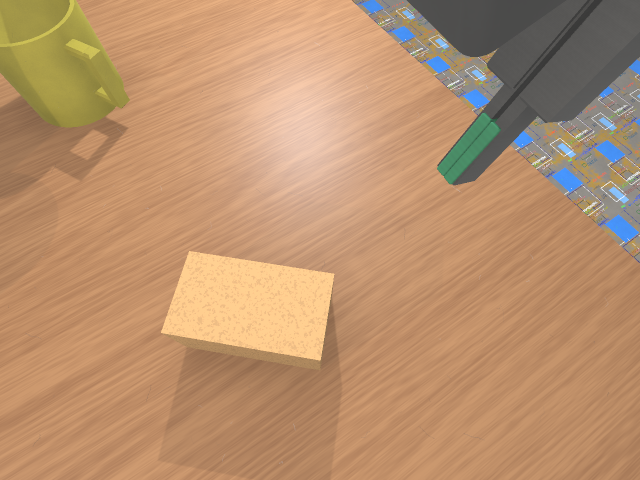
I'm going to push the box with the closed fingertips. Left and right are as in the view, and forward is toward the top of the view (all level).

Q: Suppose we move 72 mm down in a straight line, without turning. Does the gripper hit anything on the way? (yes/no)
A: no
